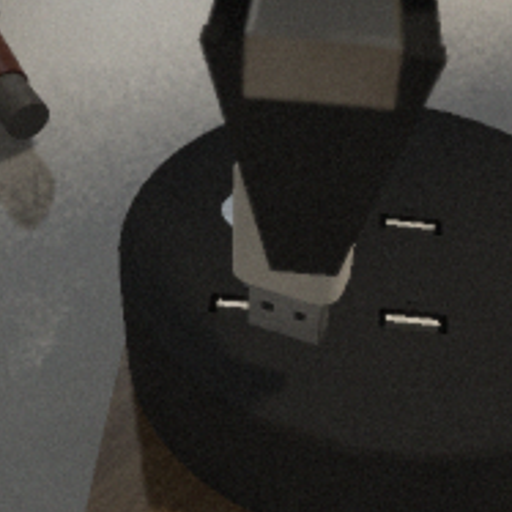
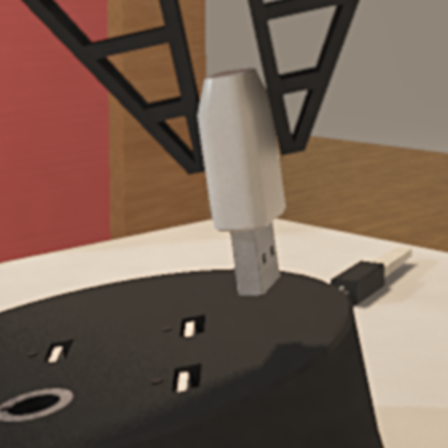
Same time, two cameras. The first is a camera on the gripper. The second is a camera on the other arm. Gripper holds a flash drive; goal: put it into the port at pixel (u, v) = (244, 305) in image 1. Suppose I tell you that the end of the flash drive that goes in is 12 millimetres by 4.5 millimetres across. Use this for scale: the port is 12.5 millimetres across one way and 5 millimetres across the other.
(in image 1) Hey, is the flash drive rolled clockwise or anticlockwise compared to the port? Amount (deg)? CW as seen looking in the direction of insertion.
16.7° clockwise
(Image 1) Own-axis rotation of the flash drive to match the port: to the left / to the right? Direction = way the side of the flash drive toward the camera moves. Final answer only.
Right
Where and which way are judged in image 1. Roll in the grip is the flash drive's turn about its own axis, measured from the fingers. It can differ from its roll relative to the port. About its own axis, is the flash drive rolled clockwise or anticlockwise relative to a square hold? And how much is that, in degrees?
16.7° clockwise
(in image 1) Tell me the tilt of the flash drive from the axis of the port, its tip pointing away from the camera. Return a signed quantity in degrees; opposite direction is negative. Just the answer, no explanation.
4.2
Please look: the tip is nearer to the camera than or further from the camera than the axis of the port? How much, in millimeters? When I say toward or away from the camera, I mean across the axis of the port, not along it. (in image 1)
15.7 mm nearer
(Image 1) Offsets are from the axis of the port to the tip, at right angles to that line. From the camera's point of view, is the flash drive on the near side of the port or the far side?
The near side.
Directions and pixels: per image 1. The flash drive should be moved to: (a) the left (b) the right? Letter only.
a
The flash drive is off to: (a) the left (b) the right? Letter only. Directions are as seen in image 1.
b
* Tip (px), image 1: x=287, y=325
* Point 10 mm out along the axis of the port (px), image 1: x=245, y=263
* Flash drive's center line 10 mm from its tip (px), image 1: x=290, y=282
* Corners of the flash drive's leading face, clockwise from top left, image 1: x=257, y=304, x=327, y=326, x=317, y=346, x=246, y=323
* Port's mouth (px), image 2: x=186, y=377
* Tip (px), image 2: x=260, y=286
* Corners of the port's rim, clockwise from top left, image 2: x=174, y=367, x=202, y=362, x=200, y=387, x=170, y=392
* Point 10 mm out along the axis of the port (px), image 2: x=174, y=322
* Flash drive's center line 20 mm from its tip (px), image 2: x=244, y=175
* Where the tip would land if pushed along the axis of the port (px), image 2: x=273, y=346
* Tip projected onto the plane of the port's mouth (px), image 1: x=283, y=371
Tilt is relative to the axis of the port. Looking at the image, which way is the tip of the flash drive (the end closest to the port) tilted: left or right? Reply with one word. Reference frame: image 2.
left
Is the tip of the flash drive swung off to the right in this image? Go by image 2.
No.
